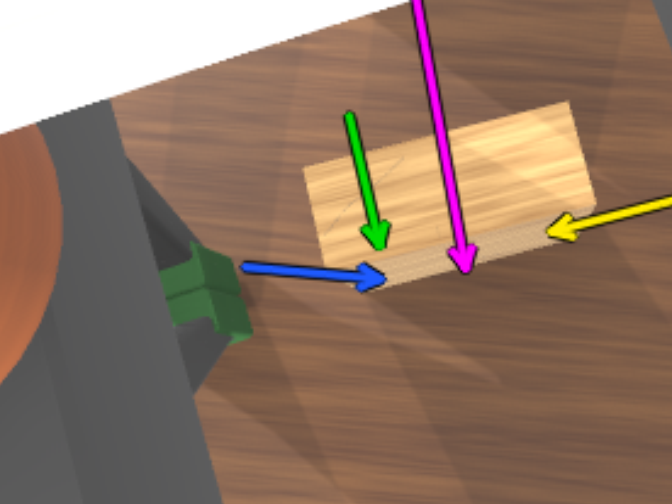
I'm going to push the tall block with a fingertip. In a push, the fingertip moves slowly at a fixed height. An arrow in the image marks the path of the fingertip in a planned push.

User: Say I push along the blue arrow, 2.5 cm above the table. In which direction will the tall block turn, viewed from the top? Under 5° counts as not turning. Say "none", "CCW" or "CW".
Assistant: CCW
